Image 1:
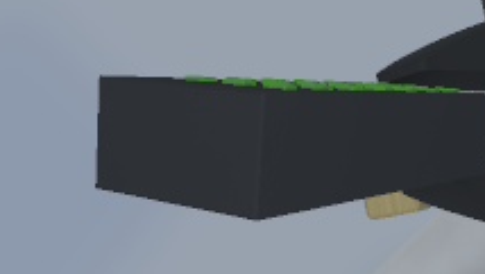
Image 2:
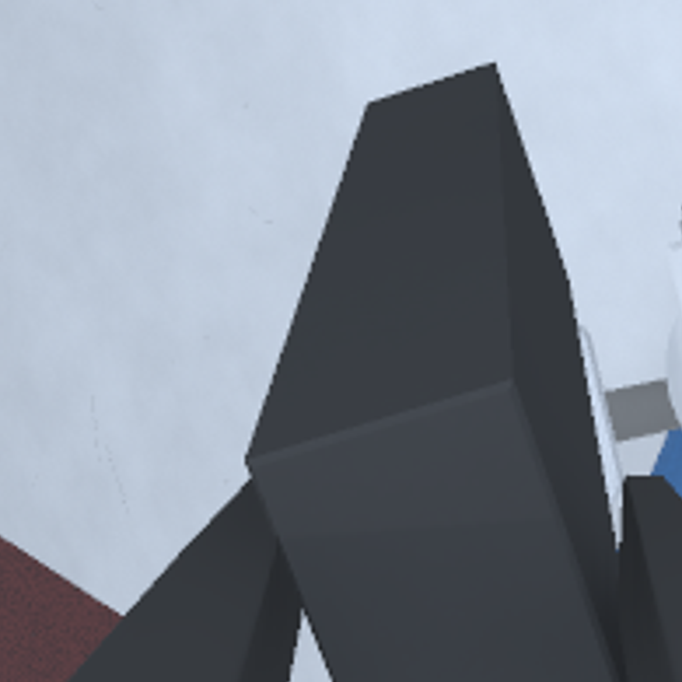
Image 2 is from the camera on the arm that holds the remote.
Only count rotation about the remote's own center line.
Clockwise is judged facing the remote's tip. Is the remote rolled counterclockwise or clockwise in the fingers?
Clockwise
